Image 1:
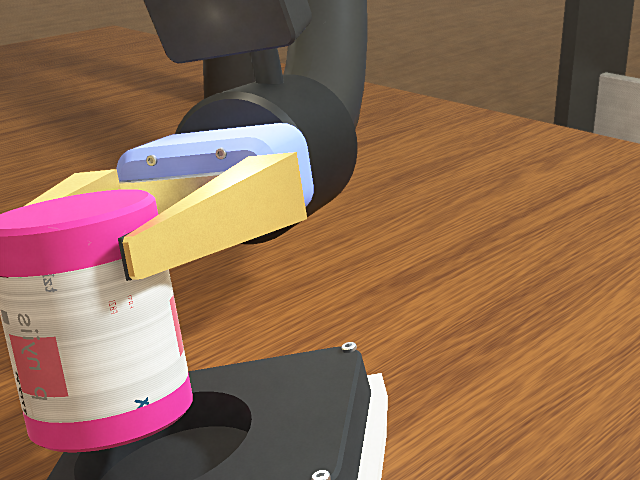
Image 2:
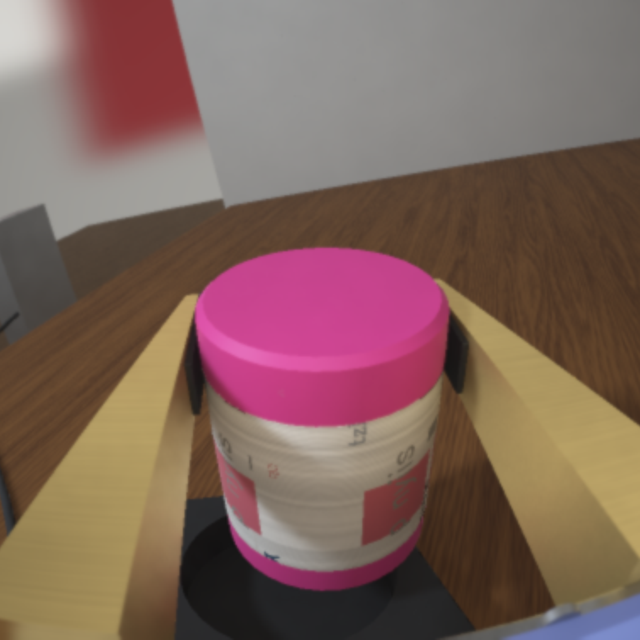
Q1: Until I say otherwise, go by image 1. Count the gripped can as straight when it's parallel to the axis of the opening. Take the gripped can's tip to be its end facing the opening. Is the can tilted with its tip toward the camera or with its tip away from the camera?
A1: It's tilted 6° with its tip toward the camera.
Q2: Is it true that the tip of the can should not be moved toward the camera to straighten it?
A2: Yes
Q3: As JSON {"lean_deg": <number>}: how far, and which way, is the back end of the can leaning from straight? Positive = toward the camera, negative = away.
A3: {"lean_deg": -6}
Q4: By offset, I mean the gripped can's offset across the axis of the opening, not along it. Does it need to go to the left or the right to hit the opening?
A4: right
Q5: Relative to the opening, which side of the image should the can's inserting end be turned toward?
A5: Right
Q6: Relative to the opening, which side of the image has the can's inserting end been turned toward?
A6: Left
